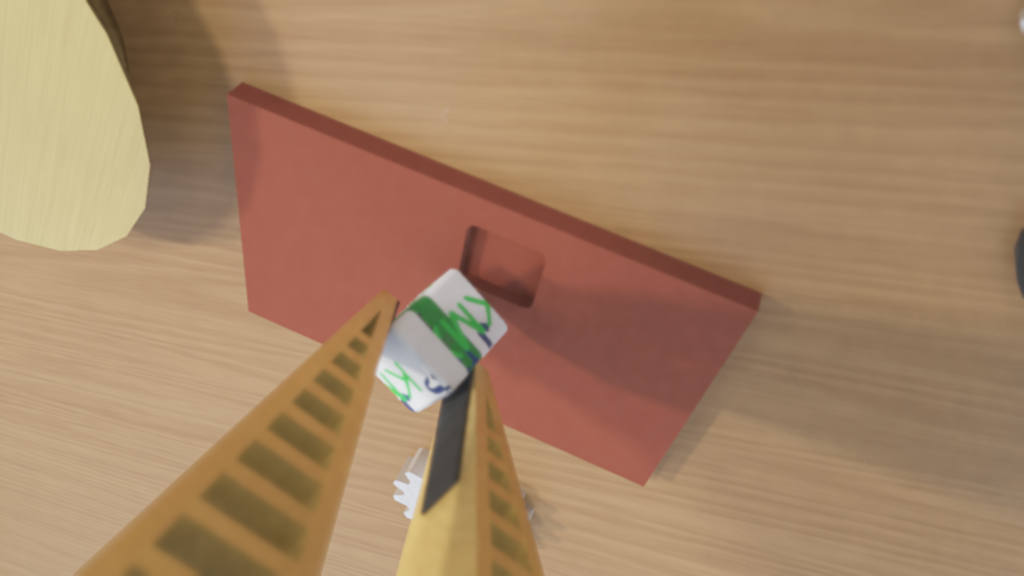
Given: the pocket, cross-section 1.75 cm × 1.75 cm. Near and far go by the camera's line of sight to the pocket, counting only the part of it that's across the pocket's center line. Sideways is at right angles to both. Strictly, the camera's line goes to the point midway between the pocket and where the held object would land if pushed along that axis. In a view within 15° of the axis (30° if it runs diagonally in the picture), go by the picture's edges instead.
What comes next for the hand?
Tilt the grasped piece's back end 10.9 degrees right, pivoting on its leading end. Twist it 26.1 degrees counterclockwise, as seen from its back end. Shift the grasped piece 2.1 mm right and 6.3 mm closer to the camera. Then push it straight in.
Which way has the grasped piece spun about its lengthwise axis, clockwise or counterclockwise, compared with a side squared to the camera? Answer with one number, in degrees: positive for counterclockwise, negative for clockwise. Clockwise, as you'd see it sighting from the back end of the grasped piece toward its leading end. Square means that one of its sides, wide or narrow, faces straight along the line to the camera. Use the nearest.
-6.2
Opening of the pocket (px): [500, 268]
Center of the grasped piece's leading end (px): [463, 310]
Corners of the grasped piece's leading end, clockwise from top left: [422, 296], [456, 268], [507, 325], [470, 348]
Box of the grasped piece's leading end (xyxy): [422, 268, 507, 348]
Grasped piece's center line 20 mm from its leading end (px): [404, 371]
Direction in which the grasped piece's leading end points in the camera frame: [0.52, -0.56, 0.64]
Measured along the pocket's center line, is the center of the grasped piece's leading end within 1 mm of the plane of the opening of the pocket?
No
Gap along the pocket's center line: 9.5 mm
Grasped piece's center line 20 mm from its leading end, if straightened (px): [421, 381]
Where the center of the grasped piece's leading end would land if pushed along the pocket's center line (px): [481, 280]
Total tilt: 11.0 degrees
